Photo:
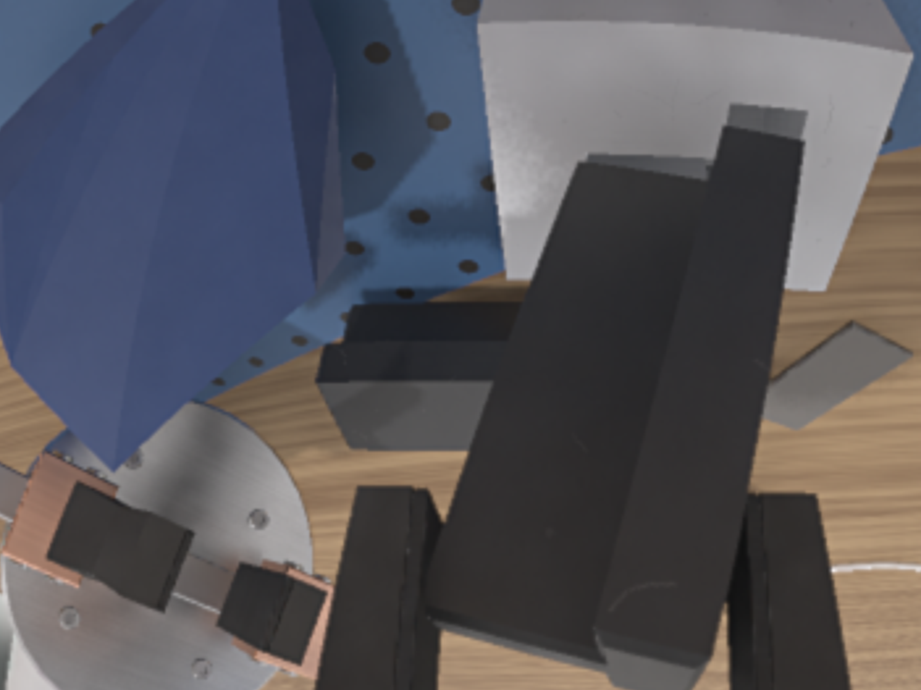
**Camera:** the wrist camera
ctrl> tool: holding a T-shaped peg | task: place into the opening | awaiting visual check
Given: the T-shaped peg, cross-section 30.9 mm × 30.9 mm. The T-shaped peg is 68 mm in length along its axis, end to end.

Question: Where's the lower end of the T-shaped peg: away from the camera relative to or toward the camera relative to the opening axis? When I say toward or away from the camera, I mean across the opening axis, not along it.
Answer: Toward
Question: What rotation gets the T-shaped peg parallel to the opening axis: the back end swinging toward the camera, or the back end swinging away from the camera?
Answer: Toward
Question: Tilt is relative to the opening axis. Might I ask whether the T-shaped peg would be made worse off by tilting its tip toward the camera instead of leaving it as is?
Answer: Yes
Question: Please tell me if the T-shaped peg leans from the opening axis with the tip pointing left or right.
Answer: Right
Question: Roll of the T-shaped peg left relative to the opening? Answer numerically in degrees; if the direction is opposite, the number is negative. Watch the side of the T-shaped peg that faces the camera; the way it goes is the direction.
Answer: 4
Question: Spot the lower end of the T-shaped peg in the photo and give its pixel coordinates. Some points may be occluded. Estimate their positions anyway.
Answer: [684, 193]
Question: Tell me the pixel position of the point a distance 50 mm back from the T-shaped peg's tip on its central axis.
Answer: [599, 502]
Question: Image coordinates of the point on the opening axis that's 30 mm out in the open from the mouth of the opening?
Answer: [704, 330]
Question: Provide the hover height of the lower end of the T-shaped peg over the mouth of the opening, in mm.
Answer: 7.0 mm
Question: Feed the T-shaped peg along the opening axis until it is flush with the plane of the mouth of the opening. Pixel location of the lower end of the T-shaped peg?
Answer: [681, 163]
